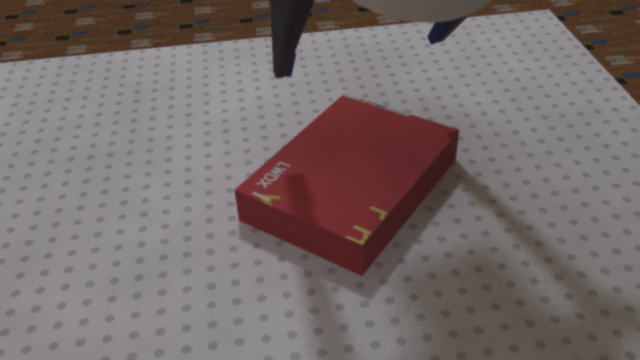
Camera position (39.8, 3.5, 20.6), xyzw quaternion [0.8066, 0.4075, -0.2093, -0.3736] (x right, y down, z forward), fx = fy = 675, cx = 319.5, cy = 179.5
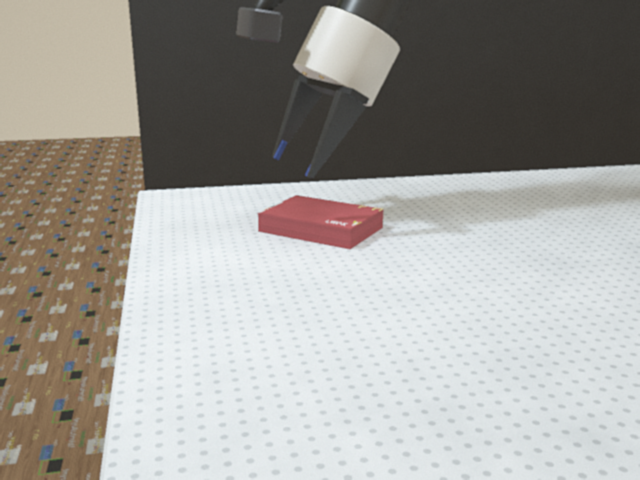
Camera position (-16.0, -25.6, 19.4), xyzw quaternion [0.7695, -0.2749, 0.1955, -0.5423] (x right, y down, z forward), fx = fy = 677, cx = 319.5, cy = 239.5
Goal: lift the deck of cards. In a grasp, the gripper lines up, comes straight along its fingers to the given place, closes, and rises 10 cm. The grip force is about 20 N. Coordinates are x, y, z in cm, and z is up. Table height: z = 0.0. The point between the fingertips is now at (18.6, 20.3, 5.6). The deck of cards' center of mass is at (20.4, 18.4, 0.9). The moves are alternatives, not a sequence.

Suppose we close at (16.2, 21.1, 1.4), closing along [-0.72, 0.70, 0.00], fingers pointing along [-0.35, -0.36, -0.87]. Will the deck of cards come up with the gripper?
No

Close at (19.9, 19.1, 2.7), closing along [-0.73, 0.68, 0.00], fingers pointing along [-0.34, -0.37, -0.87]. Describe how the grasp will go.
The fingers miss it, and close on air.

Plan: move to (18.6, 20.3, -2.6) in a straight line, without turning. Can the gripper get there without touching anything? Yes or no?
No

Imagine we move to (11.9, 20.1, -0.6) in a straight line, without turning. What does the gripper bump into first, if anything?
The table
